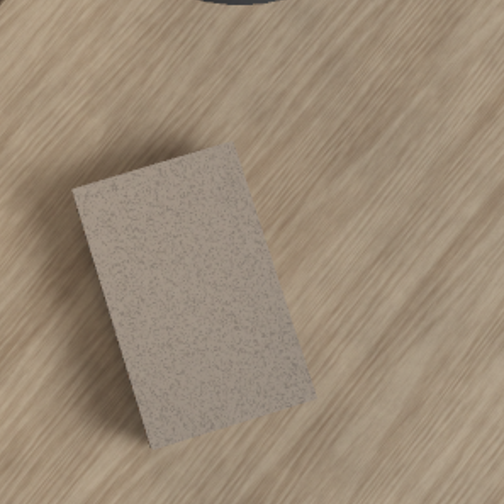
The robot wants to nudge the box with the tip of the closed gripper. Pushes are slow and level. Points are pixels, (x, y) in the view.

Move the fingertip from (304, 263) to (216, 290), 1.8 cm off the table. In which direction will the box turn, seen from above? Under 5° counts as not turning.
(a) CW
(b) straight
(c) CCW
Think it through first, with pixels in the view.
In the view, it goes mostly left.
The center of mass is at (190, 296).
The push's line passes through the center of mass.
Pushing left, through the center of mass, slides it with almost no turn.
Answer: b
